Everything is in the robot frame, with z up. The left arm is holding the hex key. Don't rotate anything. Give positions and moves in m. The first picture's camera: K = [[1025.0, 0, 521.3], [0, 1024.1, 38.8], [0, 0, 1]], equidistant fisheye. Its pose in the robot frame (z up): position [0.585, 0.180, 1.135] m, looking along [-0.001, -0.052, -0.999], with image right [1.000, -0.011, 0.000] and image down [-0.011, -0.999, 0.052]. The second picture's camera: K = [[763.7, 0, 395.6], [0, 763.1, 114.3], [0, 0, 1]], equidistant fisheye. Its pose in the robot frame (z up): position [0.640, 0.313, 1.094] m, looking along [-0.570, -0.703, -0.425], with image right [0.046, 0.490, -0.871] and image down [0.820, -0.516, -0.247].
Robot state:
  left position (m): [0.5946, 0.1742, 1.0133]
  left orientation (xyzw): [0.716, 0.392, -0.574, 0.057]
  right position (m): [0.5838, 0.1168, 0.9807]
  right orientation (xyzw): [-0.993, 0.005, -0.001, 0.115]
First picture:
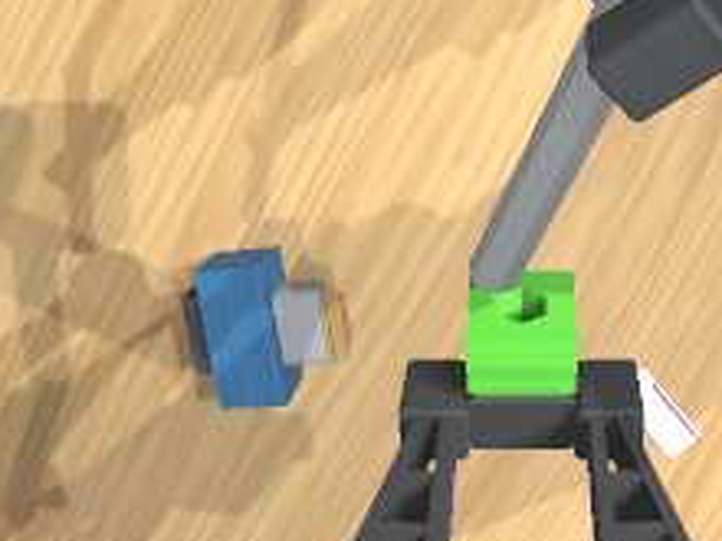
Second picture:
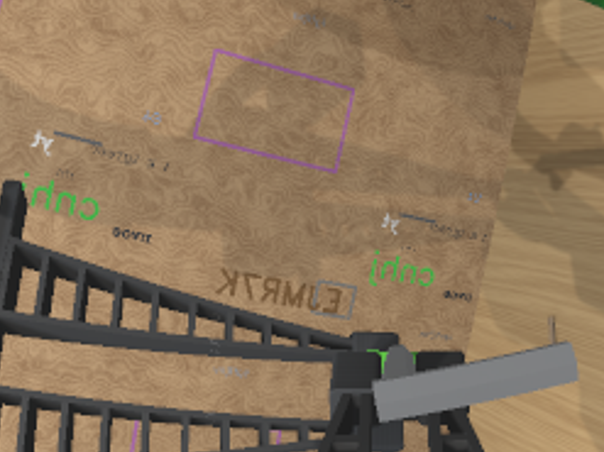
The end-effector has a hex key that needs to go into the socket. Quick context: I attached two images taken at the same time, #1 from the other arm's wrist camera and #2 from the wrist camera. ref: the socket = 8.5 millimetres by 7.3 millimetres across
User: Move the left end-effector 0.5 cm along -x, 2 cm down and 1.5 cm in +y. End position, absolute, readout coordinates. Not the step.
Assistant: [0.5896, 0.1892, 0.9933]
